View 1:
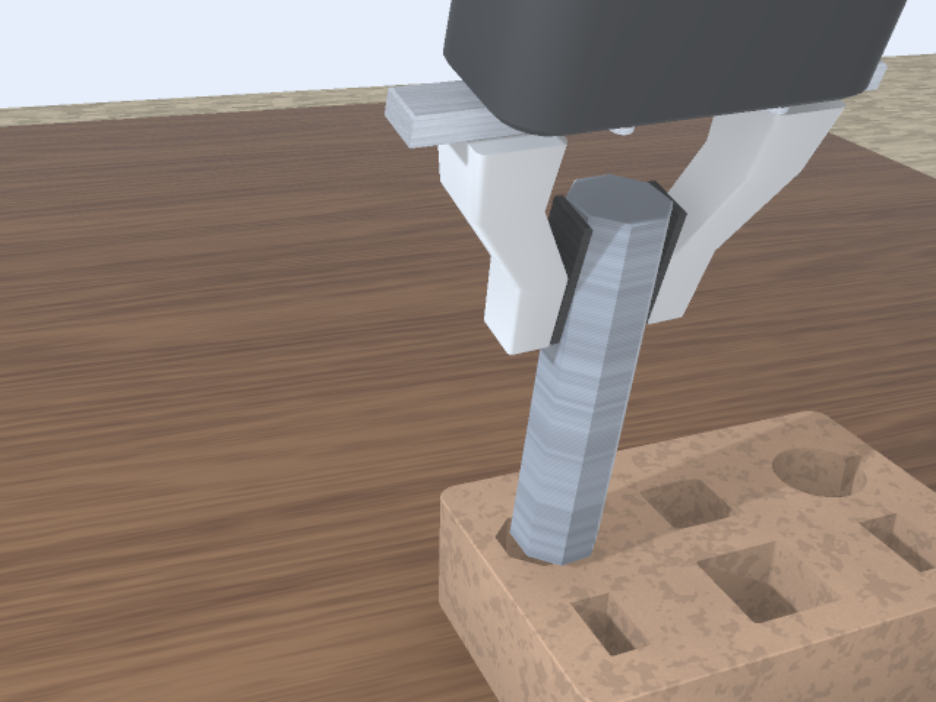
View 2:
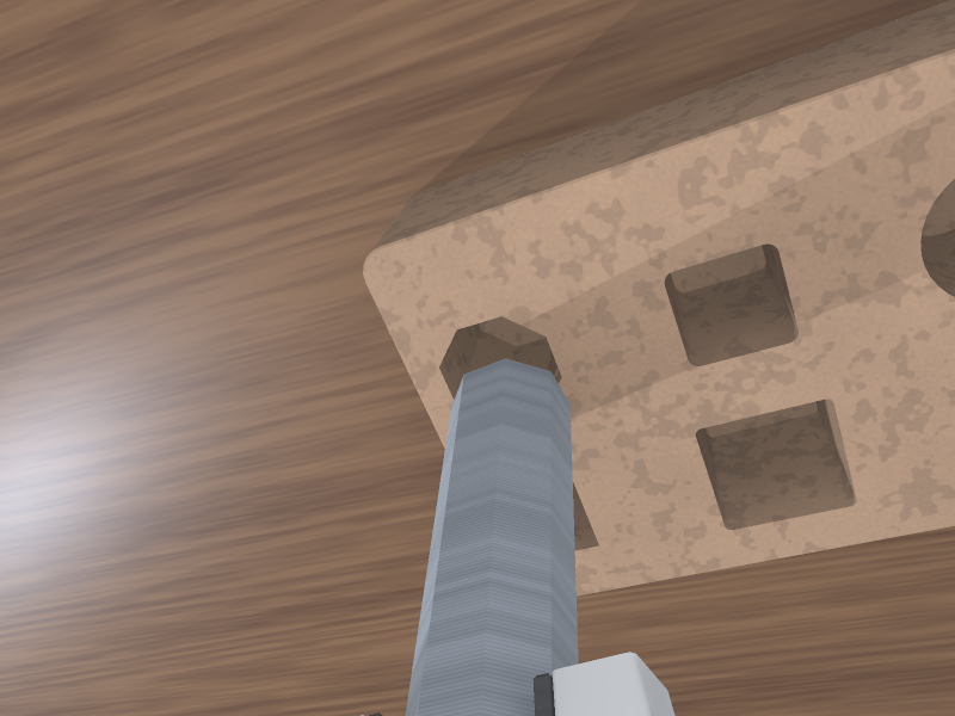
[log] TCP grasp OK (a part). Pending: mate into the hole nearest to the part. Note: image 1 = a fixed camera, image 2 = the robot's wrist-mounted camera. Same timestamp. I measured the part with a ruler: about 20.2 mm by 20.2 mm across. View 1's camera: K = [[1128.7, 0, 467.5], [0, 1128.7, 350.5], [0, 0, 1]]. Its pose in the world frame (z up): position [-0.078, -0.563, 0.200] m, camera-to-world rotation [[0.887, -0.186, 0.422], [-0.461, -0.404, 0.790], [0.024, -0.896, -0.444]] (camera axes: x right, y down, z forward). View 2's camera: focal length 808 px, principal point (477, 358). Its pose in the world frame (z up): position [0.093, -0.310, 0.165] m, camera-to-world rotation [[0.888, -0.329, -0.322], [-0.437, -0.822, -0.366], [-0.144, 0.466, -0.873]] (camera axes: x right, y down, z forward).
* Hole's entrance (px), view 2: (499, 372)

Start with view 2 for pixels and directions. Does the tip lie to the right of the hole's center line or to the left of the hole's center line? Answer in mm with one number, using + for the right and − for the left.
+3.2
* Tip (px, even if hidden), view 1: (553, 534)

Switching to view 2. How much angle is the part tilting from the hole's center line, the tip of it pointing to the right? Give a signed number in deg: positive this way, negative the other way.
-6

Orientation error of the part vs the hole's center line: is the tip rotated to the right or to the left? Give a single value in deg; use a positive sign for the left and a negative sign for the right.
+6

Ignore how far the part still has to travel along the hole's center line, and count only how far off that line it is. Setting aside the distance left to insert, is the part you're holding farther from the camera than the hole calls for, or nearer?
Farther

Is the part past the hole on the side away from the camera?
Yes
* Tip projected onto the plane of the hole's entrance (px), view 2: (512, 393)
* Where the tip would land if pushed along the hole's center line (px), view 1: (552, 548)

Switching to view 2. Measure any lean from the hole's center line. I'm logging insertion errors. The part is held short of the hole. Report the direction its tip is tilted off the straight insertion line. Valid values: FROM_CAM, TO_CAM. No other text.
TO_CAM
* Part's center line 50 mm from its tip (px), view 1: (586, 368)
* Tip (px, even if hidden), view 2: (510, 404)
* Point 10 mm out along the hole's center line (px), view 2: (493, 399)
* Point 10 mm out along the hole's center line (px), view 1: (543, 504)
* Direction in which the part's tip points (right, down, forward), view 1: [-0.10, 0.81, 0.57]
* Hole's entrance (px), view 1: (541, 537)

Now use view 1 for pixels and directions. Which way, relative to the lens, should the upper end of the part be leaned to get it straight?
Away from the lens

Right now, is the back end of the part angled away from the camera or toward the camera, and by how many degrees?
Toward the camera, 8 degrees
